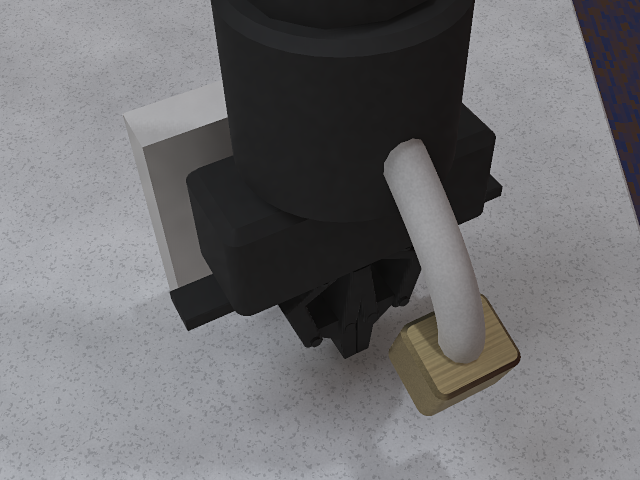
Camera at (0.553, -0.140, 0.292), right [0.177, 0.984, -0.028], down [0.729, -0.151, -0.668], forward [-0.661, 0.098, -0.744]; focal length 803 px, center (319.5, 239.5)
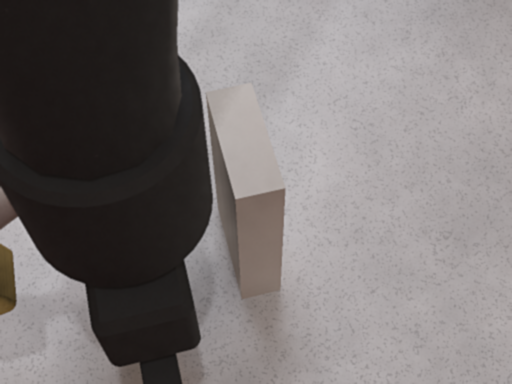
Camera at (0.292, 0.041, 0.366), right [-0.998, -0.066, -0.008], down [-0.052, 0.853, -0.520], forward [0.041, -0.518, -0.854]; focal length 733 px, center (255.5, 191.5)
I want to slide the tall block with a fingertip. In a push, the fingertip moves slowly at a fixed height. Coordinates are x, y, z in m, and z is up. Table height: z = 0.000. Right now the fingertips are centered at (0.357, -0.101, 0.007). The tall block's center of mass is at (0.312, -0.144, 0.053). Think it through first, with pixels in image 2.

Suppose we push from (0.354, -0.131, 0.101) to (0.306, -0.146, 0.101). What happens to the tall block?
Center of mass: (246, 199)
Path: (144, 164) to (258, 139)
The push is 0.101 m up, and the edge of the base is 0.011 m past the center of mass.
Tipping takes table friction over about 0.1, and most tables have more.
Answer: It starts to tip over.
